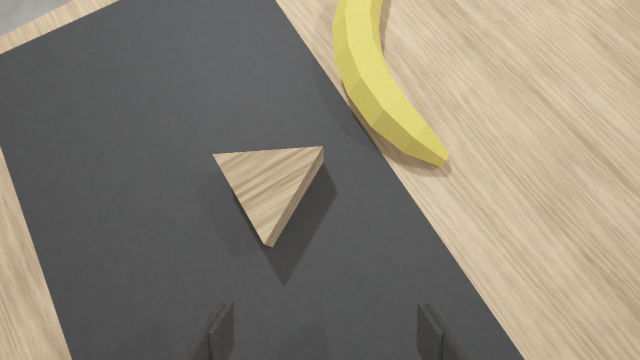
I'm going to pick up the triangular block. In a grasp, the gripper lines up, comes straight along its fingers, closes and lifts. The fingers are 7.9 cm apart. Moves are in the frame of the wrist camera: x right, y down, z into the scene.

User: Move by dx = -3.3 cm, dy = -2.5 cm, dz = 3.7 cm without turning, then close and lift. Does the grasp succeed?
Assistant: No
